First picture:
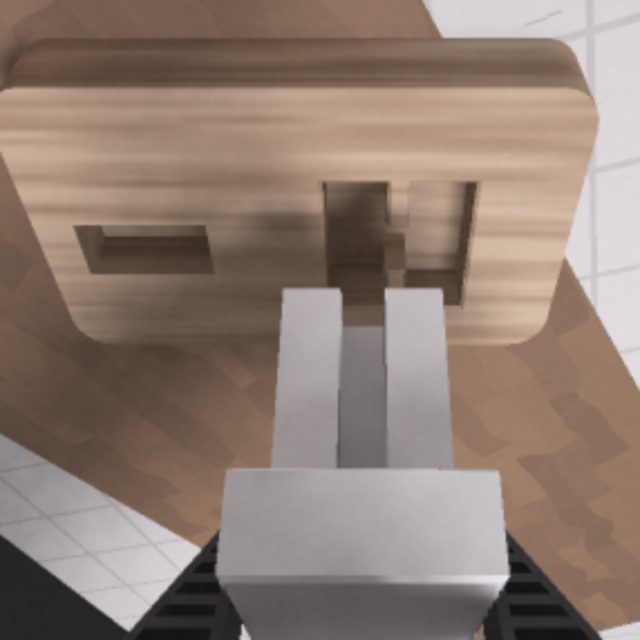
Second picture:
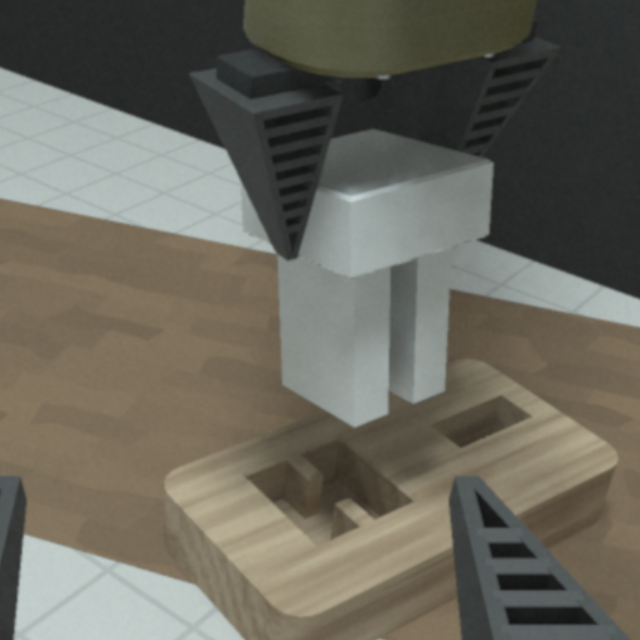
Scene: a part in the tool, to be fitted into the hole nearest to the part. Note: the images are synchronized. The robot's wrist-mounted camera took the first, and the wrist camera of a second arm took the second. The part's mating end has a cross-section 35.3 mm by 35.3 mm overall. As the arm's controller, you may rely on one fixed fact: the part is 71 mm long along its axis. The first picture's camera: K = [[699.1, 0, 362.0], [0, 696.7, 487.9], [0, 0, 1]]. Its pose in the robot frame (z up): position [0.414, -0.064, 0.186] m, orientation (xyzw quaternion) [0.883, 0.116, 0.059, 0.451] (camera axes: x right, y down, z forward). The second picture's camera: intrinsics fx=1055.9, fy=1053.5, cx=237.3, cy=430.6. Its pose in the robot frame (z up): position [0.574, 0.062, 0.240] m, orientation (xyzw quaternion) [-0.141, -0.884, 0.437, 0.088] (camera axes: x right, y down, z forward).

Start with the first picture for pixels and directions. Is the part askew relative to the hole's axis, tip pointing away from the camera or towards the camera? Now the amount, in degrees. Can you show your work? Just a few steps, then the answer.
If it were straight, the part would be seen about 42° from end-on
It's seen about 51° from end-on
Its back end leans 51 - 42 = 9° away from the camera, so its tip points towards the camera
Answer: Towards, 9 degrees

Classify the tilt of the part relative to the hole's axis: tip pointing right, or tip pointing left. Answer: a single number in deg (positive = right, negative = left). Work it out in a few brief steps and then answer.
Tip at (362, 339)
50 mm back along its center line: (362, 526)
If it were straight, that would be at (362, 508)
The difference has a component of 1.9 px left
At about 4.82 px/mm, that's 1.9 / 4.82 = 0.4 mm
Its back end leans asin(0.4 / 50) = 0° that way
Answer: 0
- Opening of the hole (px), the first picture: (396, 250)
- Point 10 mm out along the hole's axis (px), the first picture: (397, 273)
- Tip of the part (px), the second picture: (362, 387)
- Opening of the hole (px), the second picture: (329, 486)
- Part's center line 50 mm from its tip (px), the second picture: (363, 232)
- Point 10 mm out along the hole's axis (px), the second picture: (331, 462)
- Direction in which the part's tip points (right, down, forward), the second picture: [0.05, 0.87, 0.49]
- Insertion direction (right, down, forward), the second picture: [-0.03, 0.80, 0.60]
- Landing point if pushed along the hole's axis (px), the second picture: (351, 476)
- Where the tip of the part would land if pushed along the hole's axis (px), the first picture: (362, 251)
